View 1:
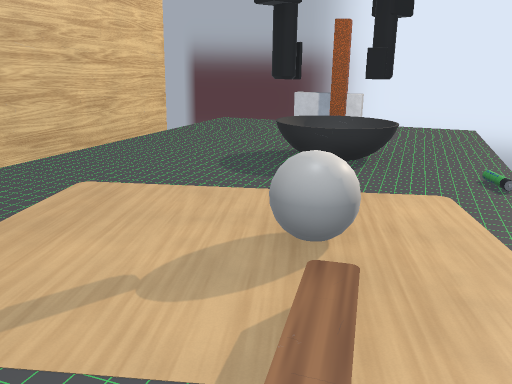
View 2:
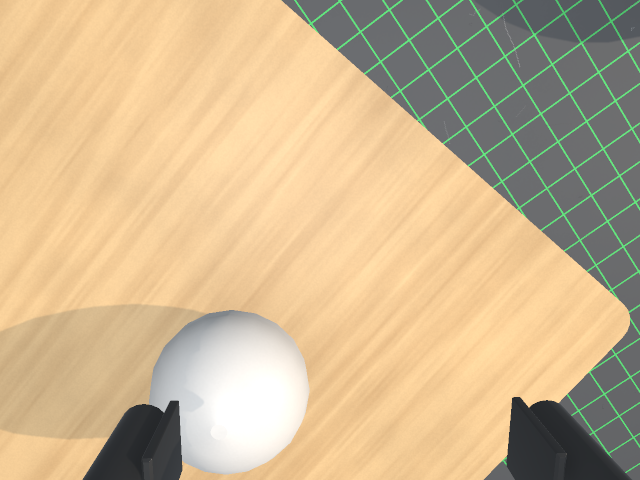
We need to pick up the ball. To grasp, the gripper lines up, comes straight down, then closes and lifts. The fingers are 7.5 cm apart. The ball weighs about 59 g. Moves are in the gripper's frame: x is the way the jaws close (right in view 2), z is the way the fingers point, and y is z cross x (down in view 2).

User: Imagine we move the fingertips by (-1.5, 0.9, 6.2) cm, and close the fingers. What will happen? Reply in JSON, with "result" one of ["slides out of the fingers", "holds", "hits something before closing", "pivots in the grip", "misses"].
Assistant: {"result": "hits something before closing"}

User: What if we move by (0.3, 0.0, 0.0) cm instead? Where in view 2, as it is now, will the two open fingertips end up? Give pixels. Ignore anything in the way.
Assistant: (192, 434) and (519, 431)

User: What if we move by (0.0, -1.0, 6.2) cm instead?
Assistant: (221, 304) and (441, 303)
